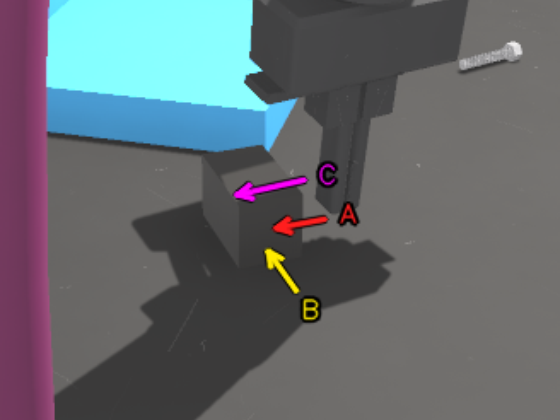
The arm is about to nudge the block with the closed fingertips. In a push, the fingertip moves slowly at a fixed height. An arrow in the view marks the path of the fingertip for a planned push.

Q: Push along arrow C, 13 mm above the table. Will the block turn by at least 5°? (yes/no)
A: yes
